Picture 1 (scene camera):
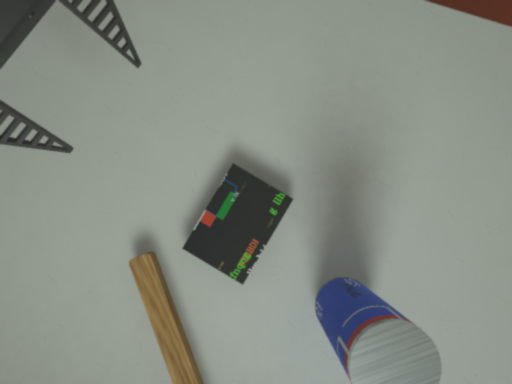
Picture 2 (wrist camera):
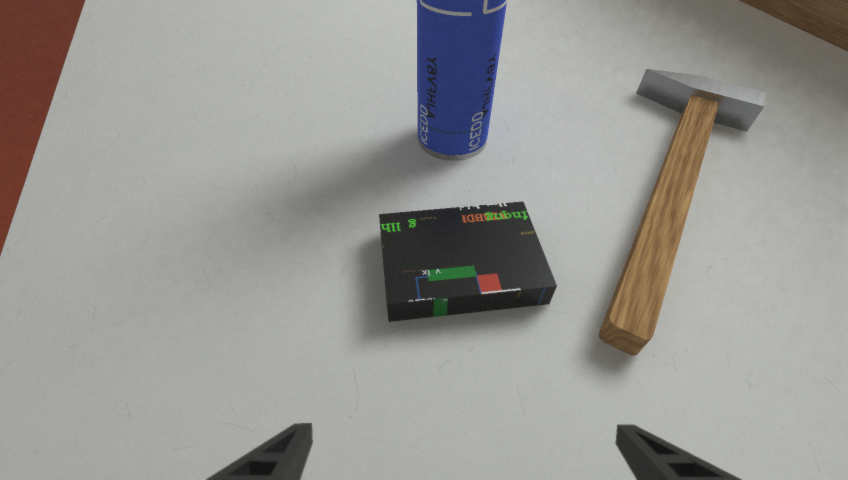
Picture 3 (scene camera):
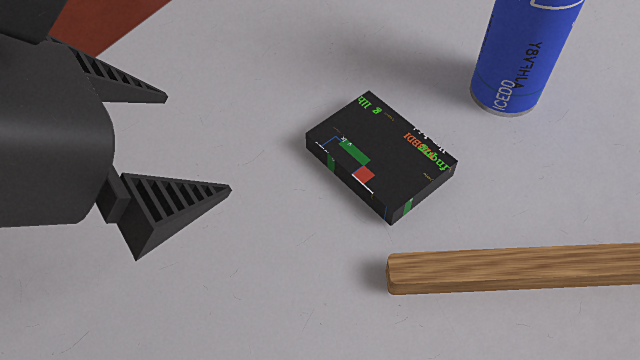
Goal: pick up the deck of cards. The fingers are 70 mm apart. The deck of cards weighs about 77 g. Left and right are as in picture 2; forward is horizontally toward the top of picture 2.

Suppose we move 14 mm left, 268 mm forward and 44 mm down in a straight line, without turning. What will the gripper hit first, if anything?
The can
